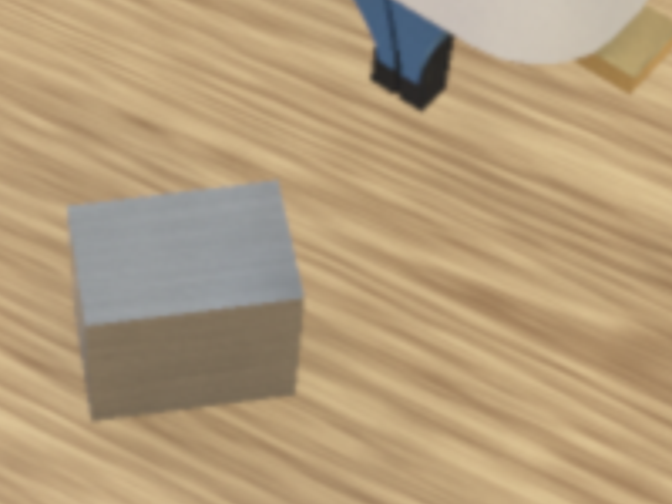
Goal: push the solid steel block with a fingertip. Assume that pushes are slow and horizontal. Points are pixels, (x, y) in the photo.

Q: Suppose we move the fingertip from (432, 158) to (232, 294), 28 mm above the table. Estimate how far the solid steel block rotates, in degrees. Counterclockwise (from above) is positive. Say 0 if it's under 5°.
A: -16
